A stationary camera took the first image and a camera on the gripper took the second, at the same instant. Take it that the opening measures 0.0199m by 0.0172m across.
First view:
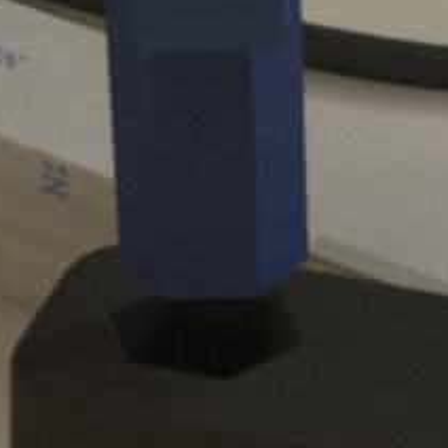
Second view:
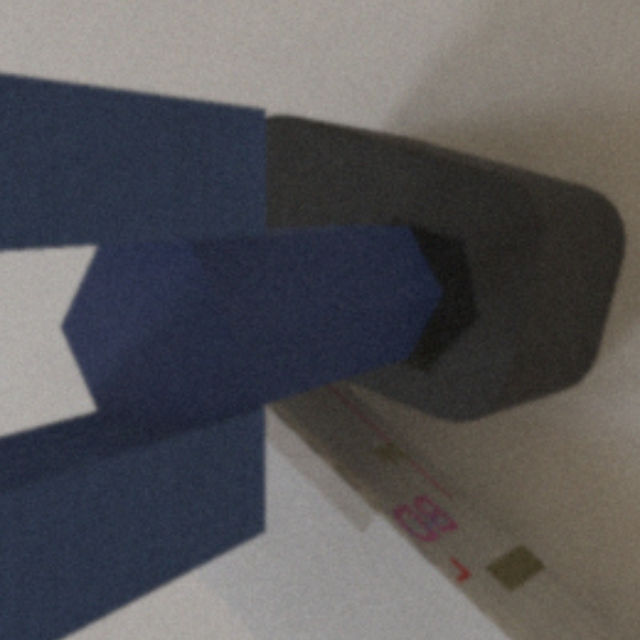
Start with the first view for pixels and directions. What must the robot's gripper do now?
Swing the grasped piece's tail end 4° to the right and 2° toward the viewer, pivoting on its tip. Twist it 15° clockwise, as seen from its tail end. Shift the grasped piece 1.0 mm to the left and 0.6 mm away from the viewer. Then push it straight in.
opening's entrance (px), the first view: x=200, y=323
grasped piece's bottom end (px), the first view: x=213, y=259
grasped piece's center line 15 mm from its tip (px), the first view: x=207, y=126
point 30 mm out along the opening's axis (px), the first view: x=211, y=64
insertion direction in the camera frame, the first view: [-0.02, 0.88, 0.47]
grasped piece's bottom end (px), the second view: x=374, y=290
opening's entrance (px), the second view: x=413, y=293
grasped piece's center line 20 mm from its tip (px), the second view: x=289, y=306
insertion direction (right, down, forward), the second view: [0.44, 0.03, 0.90]
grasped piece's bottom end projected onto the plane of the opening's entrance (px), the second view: x=406, y=288
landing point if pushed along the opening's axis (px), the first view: x=210, y=327
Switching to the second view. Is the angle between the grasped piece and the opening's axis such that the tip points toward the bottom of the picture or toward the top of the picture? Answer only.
up
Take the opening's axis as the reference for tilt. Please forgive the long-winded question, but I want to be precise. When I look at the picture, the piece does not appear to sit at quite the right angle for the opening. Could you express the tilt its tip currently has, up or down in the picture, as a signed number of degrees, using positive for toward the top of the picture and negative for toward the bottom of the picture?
+3°
